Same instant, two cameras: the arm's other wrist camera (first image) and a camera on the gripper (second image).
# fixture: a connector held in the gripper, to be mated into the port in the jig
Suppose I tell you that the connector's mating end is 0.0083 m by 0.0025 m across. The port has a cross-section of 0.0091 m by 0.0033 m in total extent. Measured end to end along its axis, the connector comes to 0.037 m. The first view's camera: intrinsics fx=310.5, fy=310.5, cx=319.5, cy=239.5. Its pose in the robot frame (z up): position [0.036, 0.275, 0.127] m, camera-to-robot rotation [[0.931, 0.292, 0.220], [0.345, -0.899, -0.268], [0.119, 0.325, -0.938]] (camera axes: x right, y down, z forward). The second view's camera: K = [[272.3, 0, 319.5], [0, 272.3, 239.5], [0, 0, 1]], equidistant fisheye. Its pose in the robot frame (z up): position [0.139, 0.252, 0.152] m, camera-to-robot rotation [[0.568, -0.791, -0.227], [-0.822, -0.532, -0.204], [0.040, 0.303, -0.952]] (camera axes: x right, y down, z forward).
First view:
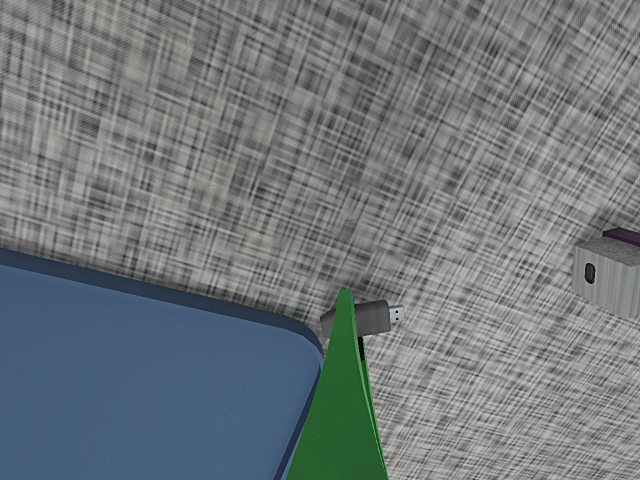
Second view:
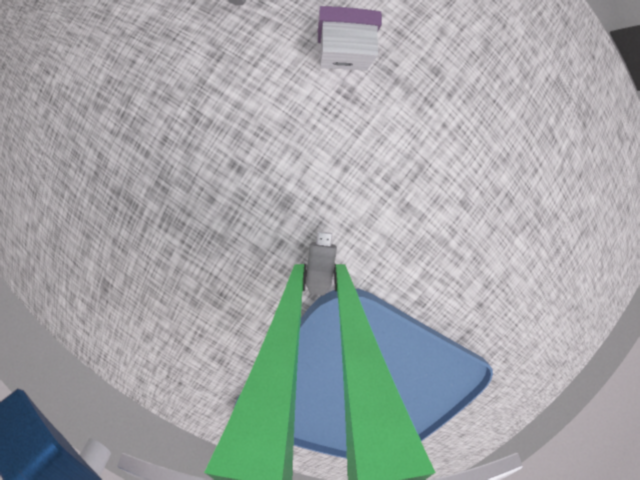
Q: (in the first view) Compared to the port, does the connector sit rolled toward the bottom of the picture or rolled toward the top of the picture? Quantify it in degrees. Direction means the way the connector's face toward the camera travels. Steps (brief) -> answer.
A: Across its tip, its midline runs from [402, 304] to [403, 320]
Matched to the port, that would run from [403, 304] to [403, 320]
So it's rolled about 2° toward the top of the picture
So: up, 2 deg

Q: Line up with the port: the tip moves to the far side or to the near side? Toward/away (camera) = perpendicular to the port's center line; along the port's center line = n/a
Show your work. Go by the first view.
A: The first view: tip at [403, 312], port at [589, 273]
The second view: tip at [325, 232], port at [342, 64]
Let g be the gap along the axis, d the offset away from the first view's camera, and s the offset downward in the first view
s ≈ -5.4 mm
In the first view it looks 66.0 mm out along the axis: 0.77 g + 0.64 d + 0.01 s = 66.0
In the second view it looks -7.6 mm across the axis (right is positive): 0.52 d + 0.86 s = -7.6
Solving: g = 90.5 mm, d = -5.7 mm
So: far side

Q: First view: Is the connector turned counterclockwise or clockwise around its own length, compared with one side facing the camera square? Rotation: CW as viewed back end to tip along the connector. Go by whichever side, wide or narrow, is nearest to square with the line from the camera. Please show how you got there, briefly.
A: Across its tip, its midline runs from [402, 304] to [403, 320]
Square to the camera, that would run from [401, 303] to [405, 322]
So it's rolled about 33° clockwise
So: clockwise

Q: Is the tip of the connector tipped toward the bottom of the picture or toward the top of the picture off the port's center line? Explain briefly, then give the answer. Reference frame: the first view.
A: Tip at [403, 312]
30 mm back along its center line: [337, 324]
If it were straight, that would be at [338, 330]
The difference has a component of 6.7 px toward the top of the picture
At about 2.36 px/mm, that's 6.7 / 2.36 = 2.8 mm
Its back end leans asin(2.8 / 30) = 5° that way, so its tip points toward the bottom of the picture
So: down

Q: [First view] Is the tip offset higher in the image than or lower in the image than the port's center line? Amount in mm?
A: higher, 5.4 mm

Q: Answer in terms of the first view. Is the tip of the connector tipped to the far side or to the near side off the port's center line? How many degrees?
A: far side, 3 deg
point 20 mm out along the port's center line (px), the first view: [549, 284]
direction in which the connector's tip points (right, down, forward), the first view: [0.99, -0.16, 0.05]
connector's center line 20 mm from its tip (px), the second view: [320, 266]
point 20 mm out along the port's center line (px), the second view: [342, 99]
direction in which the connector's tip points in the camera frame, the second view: [0.12, -0.94, -0.32]
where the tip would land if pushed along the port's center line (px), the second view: [327, 62]
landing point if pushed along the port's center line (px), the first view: [593, 259]

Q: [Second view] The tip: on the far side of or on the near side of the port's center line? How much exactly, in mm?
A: near side, 2.0 mm

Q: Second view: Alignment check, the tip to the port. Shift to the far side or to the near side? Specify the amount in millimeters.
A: far side, 2.0 mm
